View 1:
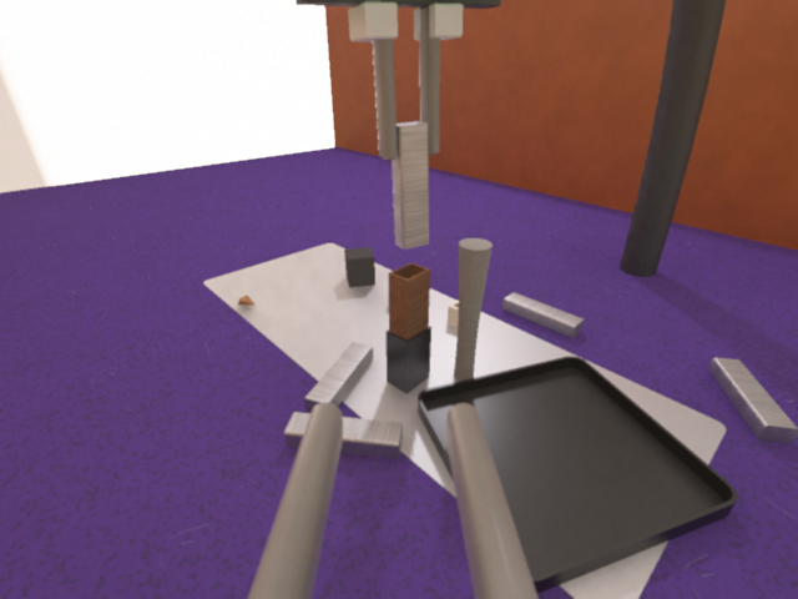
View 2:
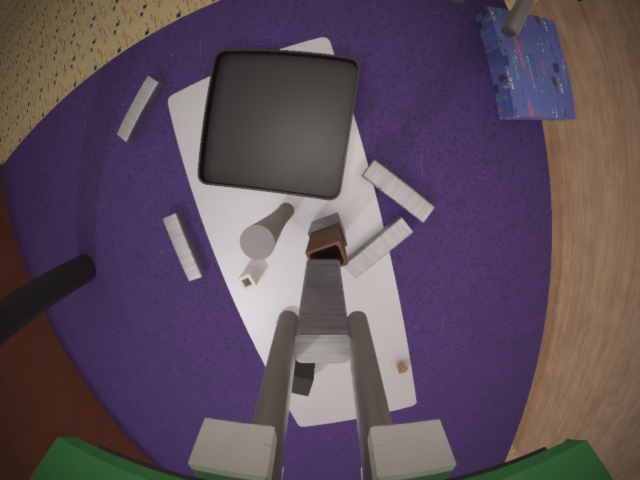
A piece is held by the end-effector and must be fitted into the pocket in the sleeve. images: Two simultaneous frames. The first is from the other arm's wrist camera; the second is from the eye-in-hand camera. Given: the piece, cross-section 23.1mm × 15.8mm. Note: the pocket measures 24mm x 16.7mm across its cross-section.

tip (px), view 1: [412, 243]
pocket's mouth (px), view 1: [409, 271]
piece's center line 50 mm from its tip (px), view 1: [410, 177]
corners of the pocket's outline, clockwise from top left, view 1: [391, 273], [411, 263], [427, 269], [407, 279]
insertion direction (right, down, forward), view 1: [0.00, 0.87, 0.49]
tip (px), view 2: [323, 270]
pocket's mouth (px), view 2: [326, 258]
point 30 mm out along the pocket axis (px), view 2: [325, 273]
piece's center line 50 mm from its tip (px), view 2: [322, 307]
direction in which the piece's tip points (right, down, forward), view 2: [-0.01, -0.31, 0.95]
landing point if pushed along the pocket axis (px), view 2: [323, 259]
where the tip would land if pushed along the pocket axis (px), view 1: [411, 270]
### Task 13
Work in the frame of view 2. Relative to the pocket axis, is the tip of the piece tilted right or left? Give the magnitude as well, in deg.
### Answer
left, 2 degrees
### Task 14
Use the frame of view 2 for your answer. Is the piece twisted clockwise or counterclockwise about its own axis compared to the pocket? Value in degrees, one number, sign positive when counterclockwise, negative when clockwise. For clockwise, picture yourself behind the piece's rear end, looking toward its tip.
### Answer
-21
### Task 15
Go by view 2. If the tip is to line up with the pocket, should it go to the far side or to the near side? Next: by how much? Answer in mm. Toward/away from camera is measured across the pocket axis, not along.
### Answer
near side, 0.3 mm
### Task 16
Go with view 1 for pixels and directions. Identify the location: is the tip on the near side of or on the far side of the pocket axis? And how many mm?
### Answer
far side, 1.2 mm
